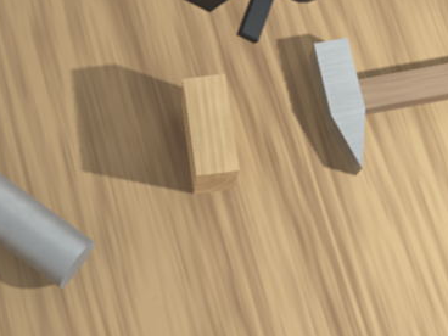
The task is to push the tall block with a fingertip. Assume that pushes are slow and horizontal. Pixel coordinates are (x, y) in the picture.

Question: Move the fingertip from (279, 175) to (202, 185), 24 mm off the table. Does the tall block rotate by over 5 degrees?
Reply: Yes
